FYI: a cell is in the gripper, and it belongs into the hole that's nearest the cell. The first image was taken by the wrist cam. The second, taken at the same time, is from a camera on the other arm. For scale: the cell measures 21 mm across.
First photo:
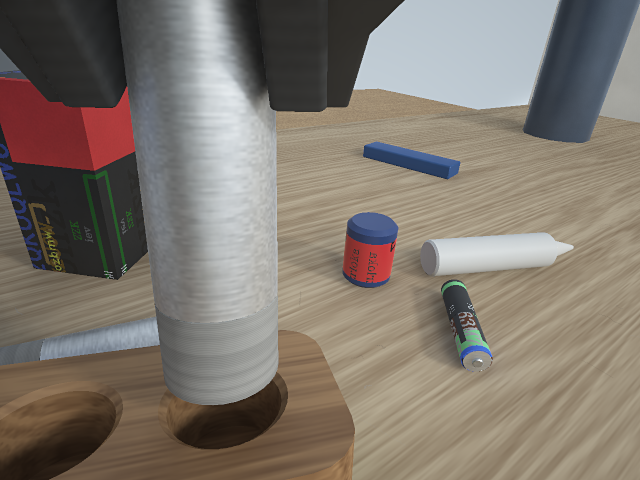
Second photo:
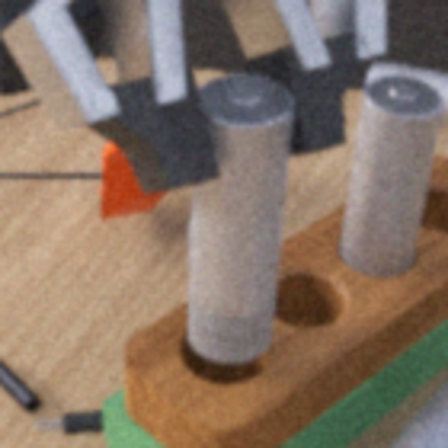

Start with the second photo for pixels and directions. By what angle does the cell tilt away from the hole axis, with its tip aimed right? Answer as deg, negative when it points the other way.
1

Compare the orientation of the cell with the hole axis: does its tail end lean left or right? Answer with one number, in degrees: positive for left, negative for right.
1

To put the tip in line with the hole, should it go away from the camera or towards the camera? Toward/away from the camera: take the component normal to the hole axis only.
away

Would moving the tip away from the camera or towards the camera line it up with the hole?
away

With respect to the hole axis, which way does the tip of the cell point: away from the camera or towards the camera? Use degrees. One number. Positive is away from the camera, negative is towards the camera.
0

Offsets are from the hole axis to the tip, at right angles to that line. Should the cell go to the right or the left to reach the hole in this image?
The left

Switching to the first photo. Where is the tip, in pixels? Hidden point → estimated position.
[223, 366]

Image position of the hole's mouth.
[225, 397]

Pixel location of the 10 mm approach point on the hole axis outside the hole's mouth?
[221, 353]

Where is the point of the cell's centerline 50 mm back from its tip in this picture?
[204, 85]

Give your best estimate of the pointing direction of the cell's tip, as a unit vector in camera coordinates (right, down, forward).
[-0.03, 0.94, 0.33]

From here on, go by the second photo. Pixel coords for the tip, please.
[230, 334]

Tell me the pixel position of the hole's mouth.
[226, 350]

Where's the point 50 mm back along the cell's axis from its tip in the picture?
[239, 174]

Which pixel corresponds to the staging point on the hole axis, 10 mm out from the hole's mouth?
[228, 322]

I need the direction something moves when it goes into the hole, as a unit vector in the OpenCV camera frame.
[-0.03, 0.68, 0.73]

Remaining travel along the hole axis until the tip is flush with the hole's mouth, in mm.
6.4 mm

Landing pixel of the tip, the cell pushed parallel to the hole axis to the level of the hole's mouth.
[228, 352]

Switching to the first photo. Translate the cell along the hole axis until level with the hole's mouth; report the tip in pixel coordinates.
[225, 394]
